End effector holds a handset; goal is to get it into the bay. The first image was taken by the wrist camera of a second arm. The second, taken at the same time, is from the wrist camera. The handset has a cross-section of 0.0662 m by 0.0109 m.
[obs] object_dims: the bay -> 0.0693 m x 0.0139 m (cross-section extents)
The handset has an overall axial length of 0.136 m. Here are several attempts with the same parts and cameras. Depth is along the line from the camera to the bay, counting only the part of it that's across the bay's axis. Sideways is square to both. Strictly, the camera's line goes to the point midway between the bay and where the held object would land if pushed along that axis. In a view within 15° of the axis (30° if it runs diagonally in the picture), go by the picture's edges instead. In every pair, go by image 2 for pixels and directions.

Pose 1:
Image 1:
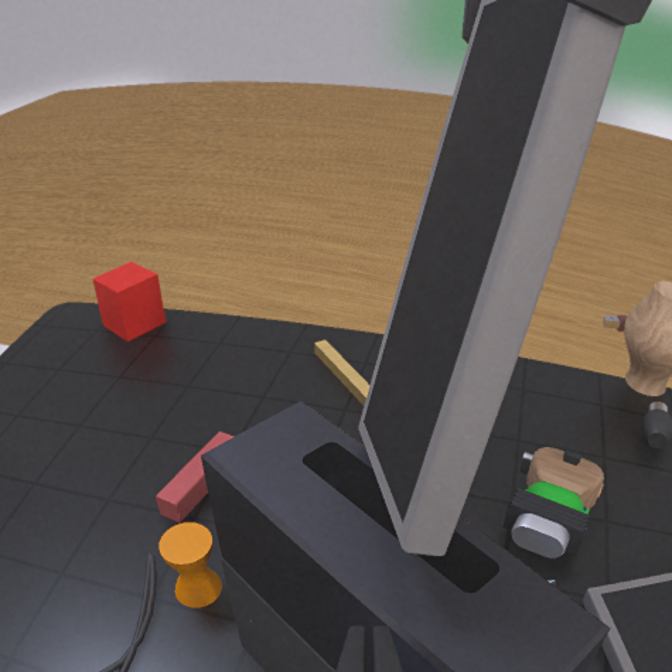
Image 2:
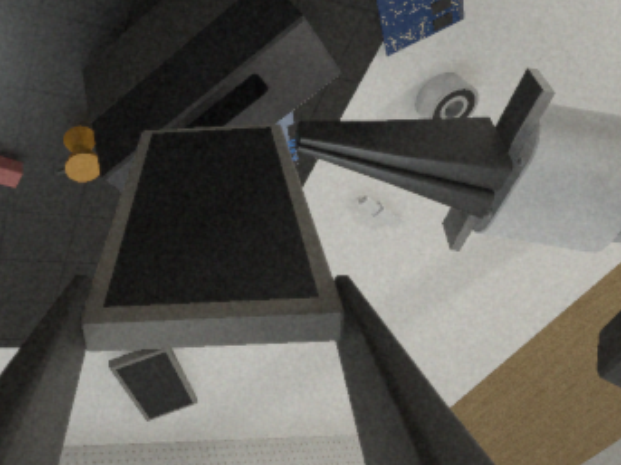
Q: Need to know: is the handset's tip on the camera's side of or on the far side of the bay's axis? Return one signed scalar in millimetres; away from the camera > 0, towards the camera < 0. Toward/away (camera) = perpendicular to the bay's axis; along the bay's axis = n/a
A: 0.3
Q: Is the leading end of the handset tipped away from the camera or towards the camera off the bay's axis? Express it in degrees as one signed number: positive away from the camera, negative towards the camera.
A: 19
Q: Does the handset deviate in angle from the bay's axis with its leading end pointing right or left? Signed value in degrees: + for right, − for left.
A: 8
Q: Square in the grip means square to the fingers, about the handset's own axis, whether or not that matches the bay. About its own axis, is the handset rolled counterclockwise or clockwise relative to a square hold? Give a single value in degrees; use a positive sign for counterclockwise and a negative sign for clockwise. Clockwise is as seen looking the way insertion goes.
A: 3
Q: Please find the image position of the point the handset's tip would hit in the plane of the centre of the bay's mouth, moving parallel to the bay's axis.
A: (206, 125)
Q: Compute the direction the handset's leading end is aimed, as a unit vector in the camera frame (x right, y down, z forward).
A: [0.00, -0.43, 0.90]

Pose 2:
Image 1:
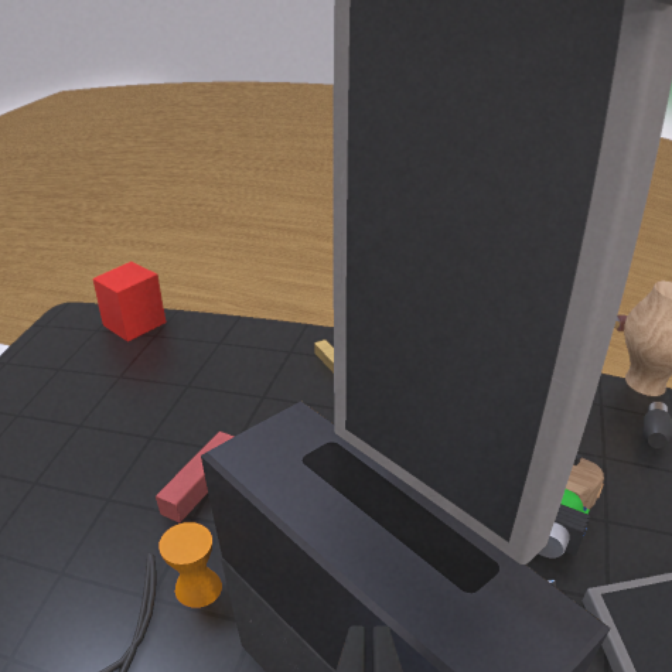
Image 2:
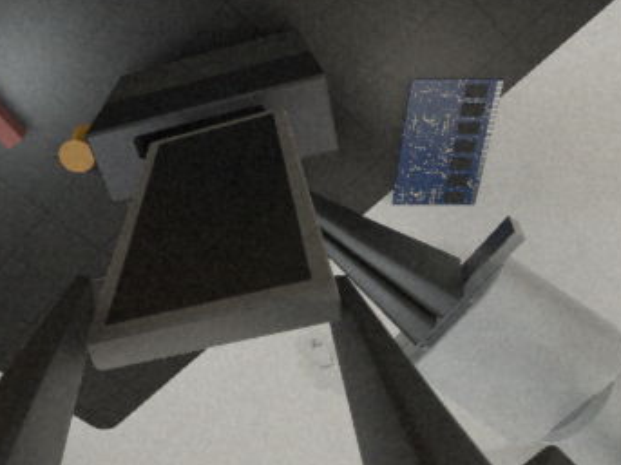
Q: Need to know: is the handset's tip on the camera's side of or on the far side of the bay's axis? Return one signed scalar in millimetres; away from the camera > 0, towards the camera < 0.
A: -6.1
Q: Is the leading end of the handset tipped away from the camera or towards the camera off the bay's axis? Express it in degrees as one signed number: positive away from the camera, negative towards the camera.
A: 0
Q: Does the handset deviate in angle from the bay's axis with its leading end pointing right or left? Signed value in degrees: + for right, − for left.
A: 0
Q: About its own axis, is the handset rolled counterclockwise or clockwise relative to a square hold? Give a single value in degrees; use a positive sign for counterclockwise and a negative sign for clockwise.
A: 17
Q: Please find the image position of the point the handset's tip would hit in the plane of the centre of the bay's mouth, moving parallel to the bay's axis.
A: (219, 123)
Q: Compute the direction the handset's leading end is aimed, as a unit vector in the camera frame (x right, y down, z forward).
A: [0.03, -0.43, 0.90]

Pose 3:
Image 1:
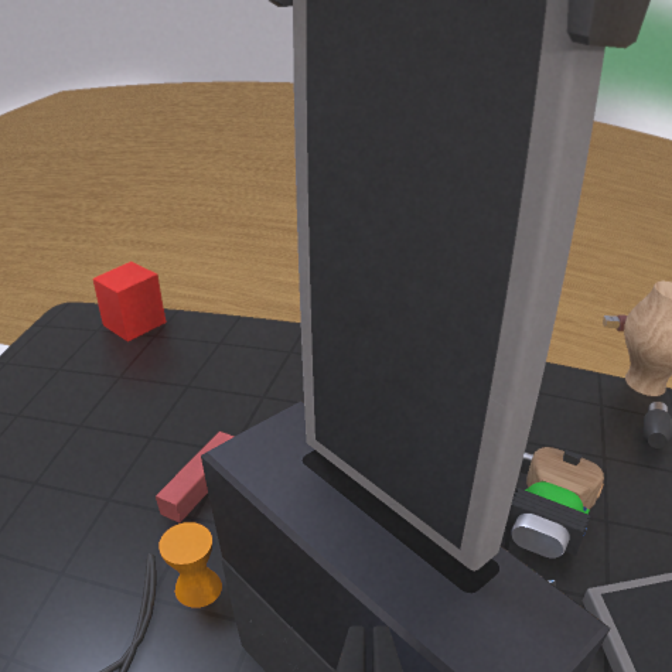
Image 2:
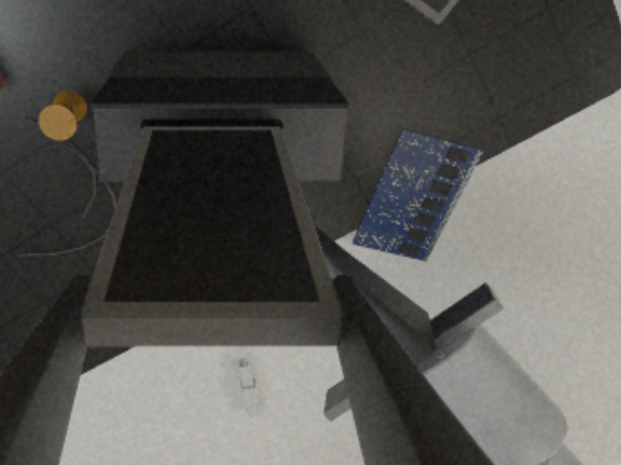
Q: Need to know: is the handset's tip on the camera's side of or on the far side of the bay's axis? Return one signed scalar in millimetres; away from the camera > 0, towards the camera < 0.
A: 0.0
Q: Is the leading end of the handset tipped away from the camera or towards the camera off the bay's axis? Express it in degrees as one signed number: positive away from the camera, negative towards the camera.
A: 0
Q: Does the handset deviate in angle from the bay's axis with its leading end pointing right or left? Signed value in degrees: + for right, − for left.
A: 0
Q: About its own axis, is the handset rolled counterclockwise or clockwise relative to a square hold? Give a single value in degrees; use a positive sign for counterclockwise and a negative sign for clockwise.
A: 0
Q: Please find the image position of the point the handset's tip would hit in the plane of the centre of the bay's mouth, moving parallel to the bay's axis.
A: (211, 132)
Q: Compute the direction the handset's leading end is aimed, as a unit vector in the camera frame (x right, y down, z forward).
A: [0.00, -0.43, 0.90]

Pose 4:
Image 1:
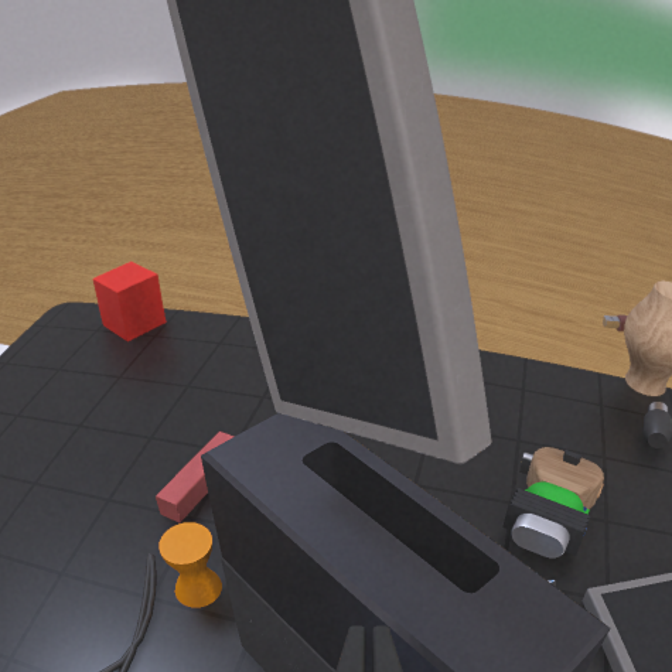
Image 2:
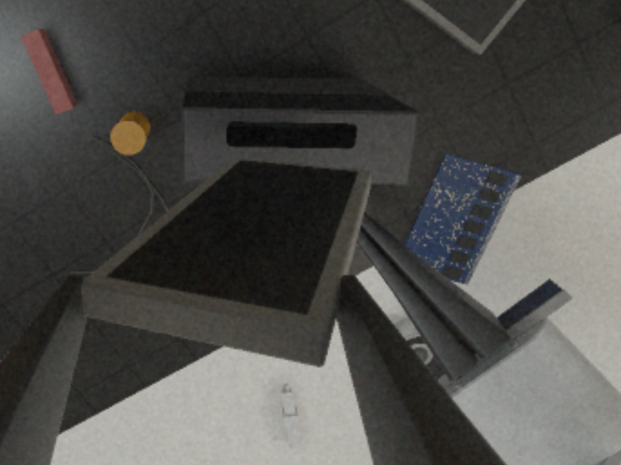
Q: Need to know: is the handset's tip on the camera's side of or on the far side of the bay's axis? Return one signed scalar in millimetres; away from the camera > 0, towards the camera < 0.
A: 8.2
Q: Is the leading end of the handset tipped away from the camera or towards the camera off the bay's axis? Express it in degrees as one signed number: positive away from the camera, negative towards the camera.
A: 11
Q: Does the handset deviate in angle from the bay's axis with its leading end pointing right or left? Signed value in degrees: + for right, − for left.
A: 17
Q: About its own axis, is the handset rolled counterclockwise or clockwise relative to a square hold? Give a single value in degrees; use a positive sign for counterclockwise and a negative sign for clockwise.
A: 0
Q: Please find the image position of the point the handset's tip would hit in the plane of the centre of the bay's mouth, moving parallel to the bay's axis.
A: (288, 153)
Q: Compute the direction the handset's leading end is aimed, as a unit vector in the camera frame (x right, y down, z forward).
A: [0.34, -0.28, 0.90]

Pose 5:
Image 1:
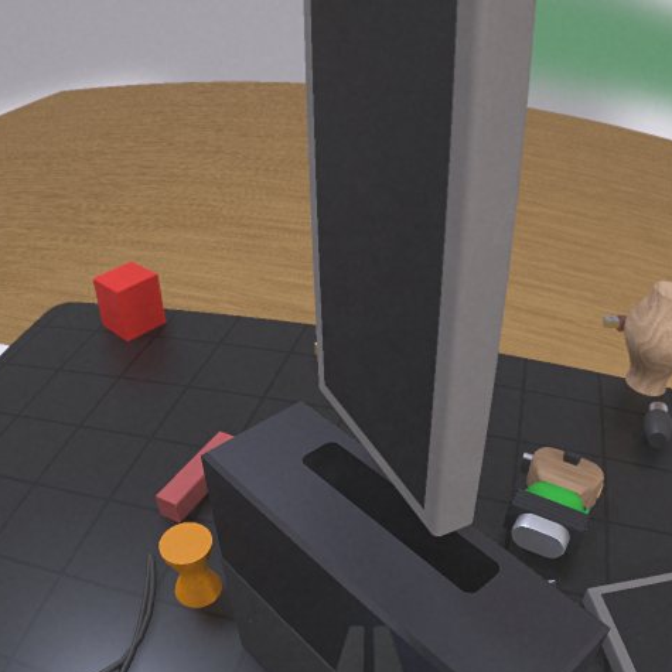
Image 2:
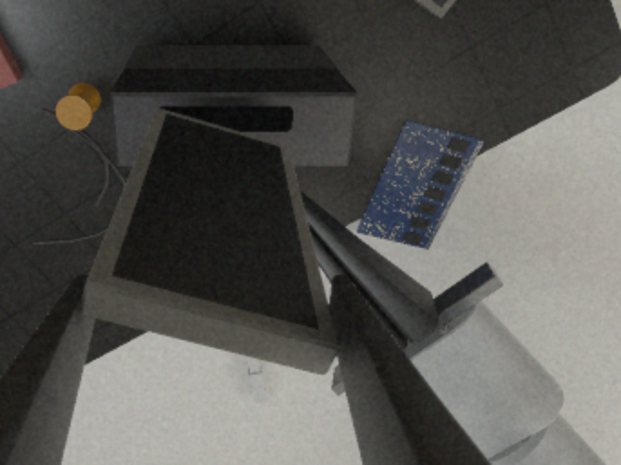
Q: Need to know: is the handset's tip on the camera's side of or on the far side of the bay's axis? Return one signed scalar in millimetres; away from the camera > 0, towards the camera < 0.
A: 1.1
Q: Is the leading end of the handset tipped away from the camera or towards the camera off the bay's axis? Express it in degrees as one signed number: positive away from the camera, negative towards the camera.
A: 0
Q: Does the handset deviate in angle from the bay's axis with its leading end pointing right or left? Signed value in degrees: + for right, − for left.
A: 2
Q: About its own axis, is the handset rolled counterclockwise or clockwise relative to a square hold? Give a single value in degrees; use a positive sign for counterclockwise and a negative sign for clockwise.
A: -17
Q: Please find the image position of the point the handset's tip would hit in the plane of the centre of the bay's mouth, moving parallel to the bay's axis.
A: (219, 121)
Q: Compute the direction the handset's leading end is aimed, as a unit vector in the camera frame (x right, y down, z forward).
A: [0.03, -0.43, 0.90]
